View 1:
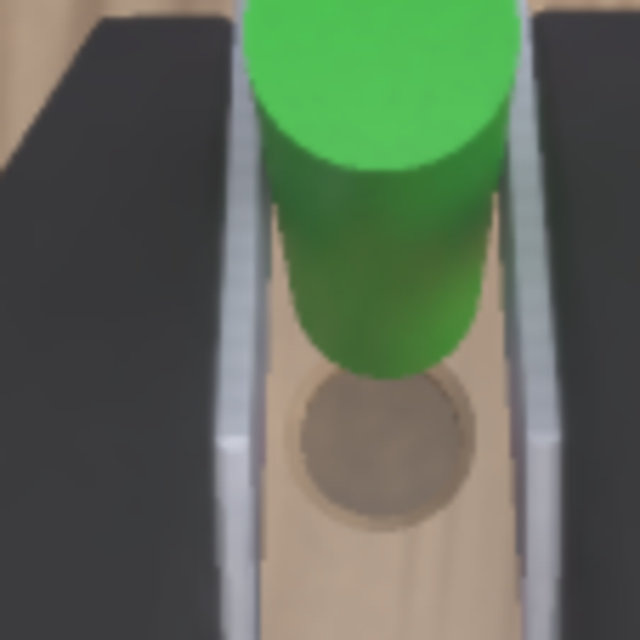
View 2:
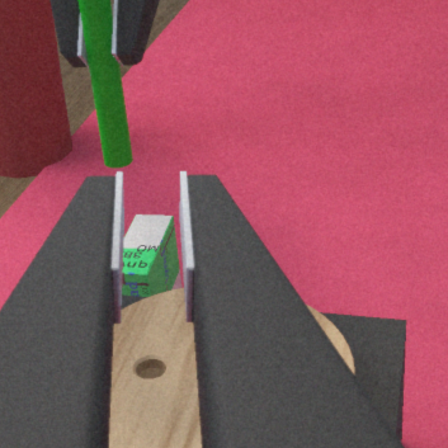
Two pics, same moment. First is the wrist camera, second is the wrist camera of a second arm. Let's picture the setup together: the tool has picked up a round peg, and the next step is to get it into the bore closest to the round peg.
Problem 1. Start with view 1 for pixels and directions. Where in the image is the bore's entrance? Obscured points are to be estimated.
(380, 435)
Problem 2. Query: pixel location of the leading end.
(386, 284)
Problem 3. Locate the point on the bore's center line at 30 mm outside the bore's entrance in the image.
(378, 390)
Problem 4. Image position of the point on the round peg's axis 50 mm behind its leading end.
(383, 107)
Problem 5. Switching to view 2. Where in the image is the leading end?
(118, 161)
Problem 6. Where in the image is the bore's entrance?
(150, 366)
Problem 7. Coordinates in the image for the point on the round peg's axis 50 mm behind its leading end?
(96, 12)
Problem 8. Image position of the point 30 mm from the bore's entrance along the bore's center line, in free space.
(140, 302)
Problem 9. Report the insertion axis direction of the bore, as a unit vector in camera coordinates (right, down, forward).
[0.12, 0.86, 0.50]
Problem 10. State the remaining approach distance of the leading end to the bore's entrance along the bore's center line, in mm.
87 mm
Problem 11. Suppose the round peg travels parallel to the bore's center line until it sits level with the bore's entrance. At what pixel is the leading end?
(149, 365)
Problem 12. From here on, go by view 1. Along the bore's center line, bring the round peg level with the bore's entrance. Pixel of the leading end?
(388, 447)
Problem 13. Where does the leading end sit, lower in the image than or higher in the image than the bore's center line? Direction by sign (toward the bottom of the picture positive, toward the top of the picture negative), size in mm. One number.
1
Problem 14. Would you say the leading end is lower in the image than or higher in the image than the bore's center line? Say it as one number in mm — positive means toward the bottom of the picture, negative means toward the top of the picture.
1
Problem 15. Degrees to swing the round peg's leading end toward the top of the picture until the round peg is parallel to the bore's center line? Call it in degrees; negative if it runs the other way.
0
